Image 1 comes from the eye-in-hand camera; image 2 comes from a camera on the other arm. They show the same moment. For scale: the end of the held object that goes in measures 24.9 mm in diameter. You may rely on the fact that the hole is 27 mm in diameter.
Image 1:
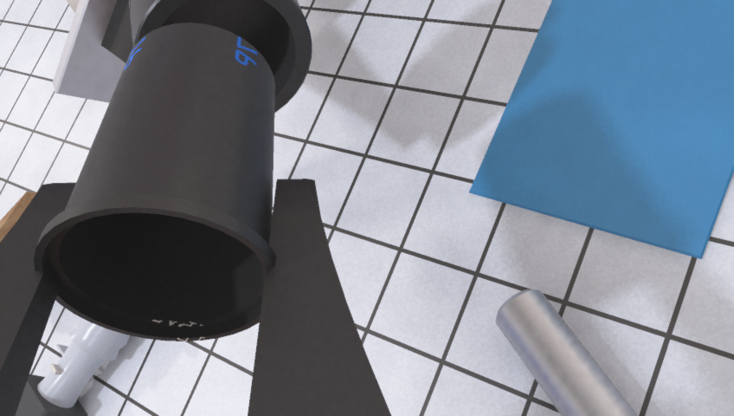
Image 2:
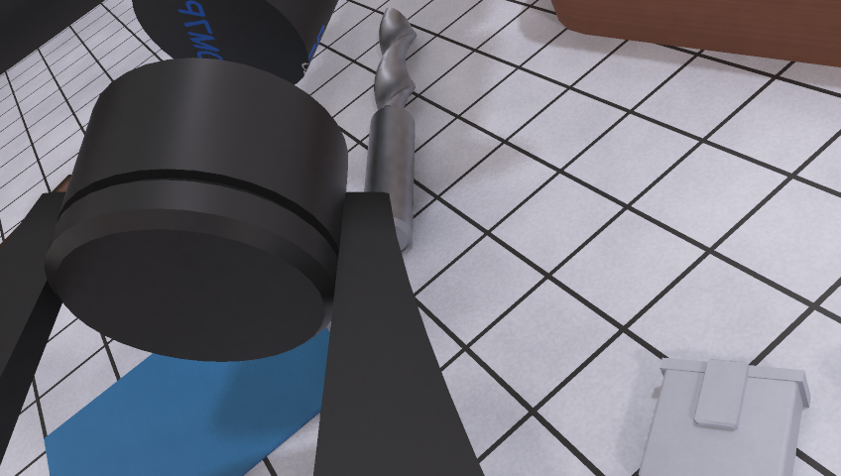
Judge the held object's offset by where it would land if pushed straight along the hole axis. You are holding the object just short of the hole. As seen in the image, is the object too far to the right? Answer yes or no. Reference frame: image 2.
No
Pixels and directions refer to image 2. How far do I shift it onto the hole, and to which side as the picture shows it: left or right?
3.2 mm to the right
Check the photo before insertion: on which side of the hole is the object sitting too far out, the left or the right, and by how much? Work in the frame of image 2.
The left, 3.2 mm
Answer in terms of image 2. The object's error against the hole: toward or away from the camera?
Toward
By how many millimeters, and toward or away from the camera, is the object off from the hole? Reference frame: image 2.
6.3 mm toward the camera.
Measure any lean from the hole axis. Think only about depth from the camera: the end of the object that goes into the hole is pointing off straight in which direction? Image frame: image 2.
Away from the camera
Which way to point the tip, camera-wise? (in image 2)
Toward the camera.
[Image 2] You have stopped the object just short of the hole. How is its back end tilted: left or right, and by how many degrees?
Right, 9.8°
